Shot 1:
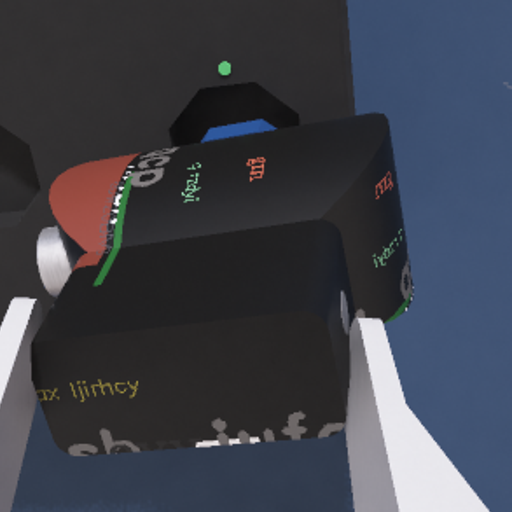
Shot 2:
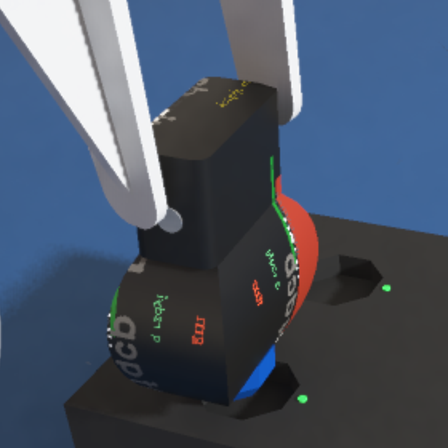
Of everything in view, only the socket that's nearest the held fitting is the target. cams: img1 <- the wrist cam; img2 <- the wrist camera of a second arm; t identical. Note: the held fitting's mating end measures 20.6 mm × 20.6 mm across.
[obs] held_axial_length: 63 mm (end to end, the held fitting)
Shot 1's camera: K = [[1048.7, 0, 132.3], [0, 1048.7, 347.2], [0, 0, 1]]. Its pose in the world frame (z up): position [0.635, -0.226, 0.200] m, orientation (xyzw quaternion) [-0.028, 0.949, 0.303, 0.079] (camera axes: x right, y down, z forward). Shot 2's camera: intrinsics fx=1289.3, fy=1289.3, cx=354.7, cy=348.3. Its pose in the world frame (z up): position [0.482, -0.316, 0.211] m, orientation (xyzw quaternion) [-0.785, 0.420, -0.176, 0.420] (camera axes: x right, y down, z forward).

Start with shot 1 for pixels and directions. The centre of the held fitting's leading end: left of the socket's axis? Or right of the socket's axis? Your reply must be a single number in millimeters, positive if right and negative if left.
3.4

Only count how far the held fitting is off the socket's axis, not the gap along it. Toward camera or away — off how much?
3.2 mm away from the camera.

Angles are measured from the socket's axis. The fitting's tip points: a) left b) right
b

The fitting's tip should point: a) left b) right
a

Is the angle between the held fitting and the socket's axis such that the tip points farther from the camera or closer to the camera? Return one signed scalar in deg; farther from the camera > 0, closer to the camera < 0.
2.2

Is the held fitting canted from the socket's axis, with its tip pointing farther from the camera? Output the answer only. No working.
Yes
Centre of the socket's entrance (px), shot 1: (236, 146)
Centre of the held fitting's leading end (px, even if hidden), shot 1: (251, 174)
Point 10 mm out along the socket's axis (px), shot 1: (230, 173)
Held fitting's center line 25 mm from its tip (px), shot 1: (229, 241)
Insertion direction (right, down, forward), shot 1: [0.17, -0.57, 0.80]
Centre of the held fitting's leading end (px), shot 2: (225, 380)
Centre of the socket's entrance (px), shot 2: (248, 387)
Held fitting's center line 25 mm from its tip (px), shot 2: (218, 284)
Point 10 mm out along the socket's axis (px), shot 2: (242, 350)
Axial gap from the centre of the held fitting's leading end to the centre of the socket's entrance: 2.5 mm
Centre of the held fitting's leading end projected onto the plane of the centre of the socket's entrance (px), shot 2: (227, 389)
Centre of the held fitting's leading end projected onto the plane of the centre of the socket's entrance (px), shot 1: (252, 168)
